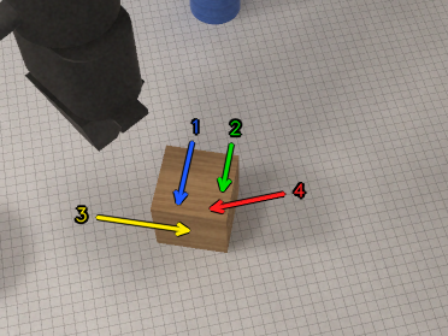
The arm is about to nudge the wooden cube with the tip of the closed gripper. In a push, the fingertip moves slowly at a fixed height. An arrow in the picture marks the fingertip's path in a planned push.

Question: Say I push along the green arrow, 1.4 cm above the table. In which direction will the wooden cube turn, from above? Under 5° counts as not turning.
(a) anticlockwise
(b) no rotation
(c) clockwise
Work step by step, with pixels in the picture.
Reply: The push goes from (231, 144) to (222, 189).
In the picture, it goes mostly down.
The center of mass is at (197, 200). Projected to the push's height, it's at (198, 208).
The push's line passes right of the center of mass.
Pushing down, right of the center of mass, turns it clockwise.
Answer: c
